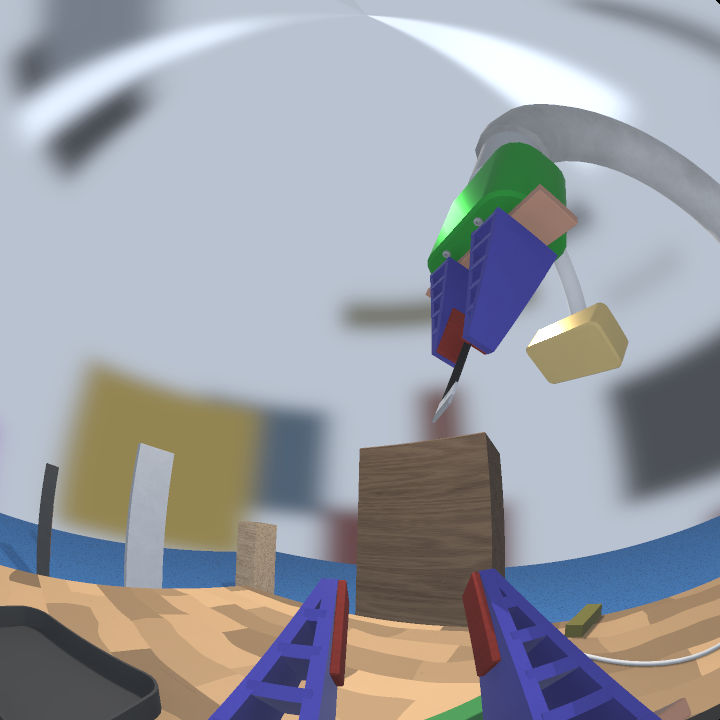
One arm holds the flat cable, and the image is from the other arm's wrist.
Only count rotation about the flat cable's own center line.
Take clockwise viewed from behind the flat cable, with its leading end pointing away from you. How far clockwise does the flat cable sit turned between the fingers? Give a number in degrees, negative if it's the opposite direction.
18

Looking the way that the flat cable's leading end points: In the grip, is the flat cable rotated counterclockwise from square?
No

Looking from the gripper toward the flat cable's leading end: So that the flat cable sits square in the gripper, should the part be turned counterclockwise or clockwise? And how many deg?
Counterclockwise, 18 degrees

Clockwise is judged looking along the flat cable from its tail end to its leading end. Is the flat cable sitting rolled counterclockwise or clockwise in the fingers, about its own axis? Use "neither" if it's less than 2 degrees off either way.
Clockwise
